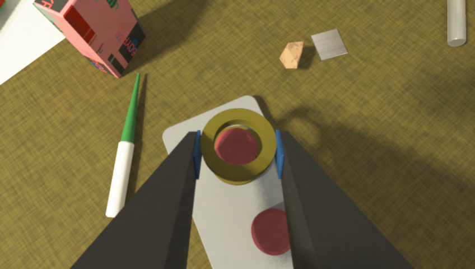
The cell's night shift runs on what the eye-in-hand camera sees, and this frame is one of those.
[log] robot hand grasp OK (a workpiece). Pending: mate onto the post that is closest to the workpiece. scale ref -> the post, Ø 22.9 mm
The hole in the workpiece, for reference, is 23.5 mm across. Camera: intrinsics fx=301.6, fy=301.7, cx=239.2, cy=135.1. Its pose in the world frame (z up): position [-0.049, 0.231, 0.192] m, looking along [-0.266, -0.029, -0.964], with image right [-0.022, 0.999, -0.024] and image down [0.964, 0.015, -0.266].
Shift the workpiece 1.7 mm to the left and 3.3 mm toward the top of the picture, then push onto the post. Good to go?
No. Swing the workpiece's upper end 9° toward the bottom of the picture, pivoting on its leading end. Then make that move, and guide it straight on.
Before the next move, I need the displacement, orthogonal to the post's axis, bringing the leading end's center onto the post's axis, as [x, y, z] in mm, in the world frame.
[-3.2, -1.8, 0.0]
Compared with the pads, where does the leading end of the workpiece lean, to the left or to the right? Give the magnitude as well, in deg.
0°
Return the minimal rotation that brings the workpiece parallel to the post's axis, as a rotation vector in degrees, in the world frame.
[2, 9, 0]
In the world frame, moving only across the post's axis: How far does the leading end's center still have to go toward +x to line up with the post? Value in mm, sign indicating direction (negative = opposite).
-3.2
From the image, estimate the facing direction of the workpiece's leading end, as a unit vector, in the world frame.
[0.15, -0.03, -0.99]
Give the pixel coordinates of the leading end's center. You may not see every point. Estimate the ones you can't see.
(238, 146)
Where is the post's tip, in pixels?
(235, 146)
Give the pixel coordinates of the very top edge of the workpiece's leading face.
(238, 113)
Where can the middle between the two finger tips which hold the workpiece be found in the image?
(238, 141)
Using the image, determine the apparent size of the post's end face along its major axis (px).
35
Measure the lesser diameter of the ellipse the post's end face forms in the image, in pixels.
34
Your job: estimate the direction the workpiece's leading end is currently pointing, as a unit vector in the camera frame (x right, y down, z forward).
[-0.01, 0.41, 0.91]
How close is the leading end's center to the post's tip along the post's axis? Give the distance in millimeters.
Hard to tell from nearly end-on: about 5 to 22 mm. A look from the side would help.
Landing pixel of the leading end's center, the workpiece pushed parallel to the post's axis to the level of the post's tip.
(239, 152)
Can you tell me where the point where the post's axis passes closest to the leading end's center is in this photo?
(234, 139)
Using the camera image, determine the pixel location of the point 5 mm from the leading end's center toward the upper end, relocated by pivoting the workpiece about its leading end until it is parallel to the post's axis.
(238, 143)
